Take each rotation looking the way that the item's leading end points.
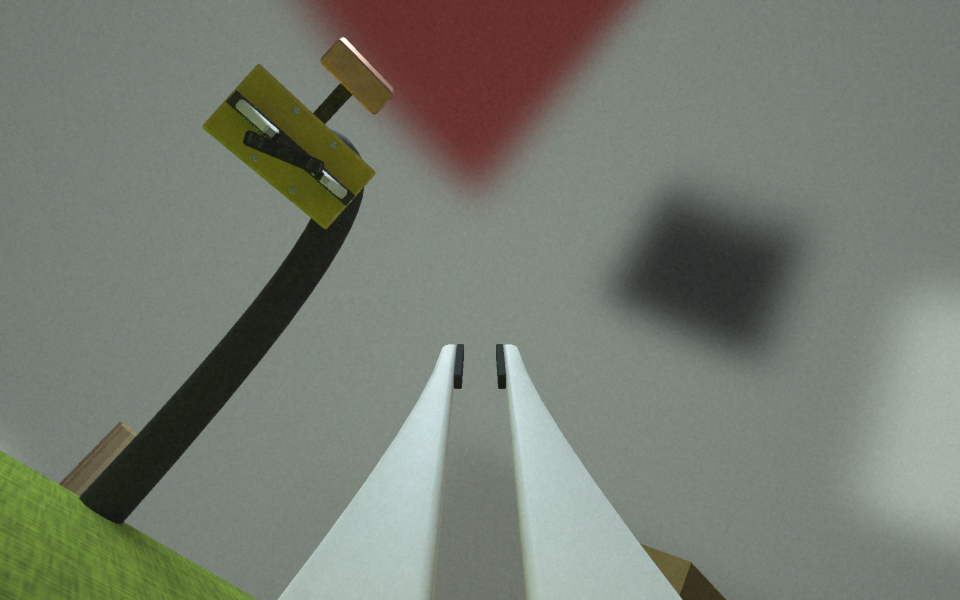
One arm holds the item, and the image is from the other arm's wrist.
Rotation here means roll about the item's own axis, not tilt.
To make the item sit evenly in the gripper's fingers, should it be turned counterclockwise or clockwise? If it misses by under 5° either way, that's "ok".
Counterclockwise
